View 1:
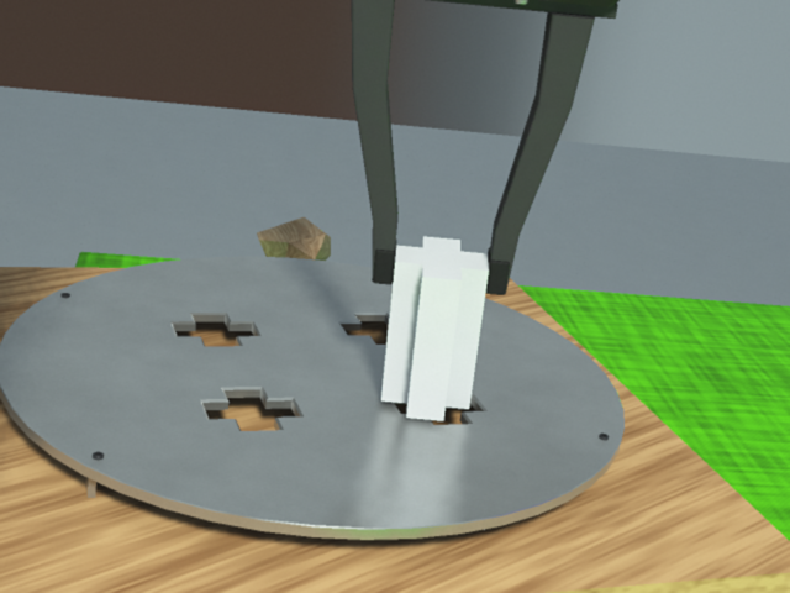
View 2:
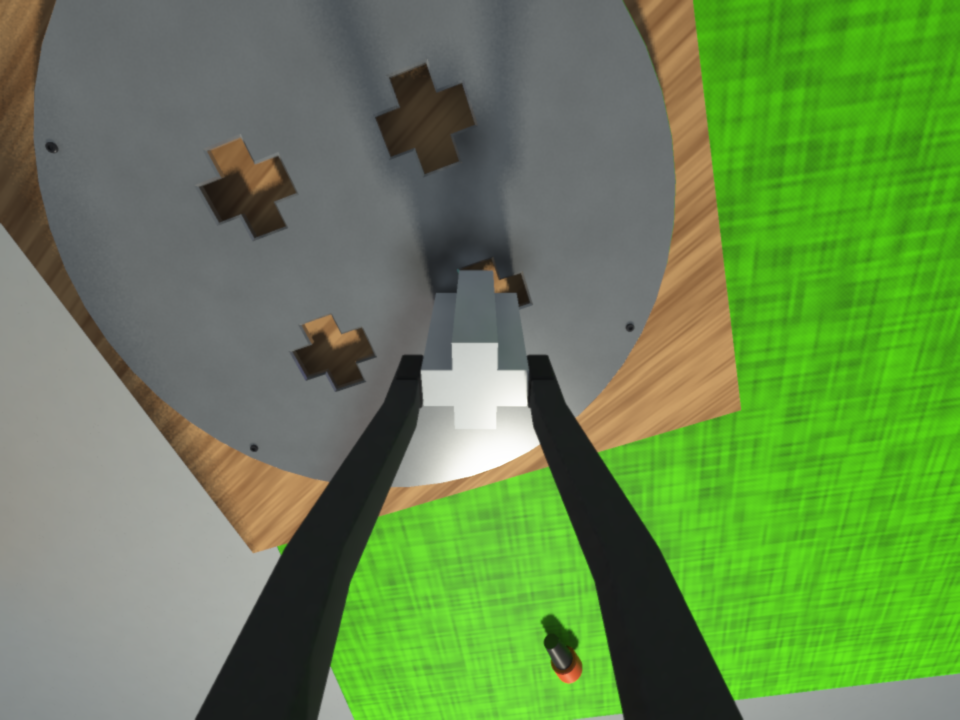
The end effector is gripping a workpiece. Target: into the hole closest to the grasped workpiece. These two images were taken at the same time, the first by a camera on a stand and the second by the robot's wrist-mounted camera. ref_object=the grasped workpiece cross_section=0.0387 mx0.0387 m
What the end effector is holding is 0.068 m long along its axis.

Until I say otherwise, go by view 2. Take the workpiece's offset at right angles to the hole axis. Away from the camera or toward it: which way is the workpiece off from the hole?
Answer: away
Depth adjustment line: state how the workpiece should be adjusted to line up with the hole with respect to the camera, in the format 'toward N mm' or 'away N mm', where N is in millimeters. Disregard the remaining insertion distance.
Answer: toward 1 mm
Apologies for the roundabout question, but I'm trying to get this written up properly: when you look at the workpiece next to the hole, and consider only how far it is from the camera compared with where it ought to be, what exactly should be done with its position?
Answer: Move it closer to the camera
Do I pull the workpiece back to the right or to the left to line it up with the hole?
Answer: right
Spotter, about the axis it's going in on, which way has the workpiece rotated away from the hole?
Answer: Clockwise
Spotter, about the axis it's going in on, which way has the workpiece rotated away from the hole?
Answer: Clockwise
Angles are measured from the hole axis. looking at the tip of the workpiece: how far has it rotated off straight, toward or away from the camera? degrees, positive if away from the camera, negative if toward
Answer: -7°
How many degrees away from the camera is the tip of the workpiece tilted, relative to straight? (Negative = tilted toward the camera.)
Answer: -7°
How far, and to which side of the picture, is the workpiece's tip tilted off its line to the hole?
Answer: 3° to the right
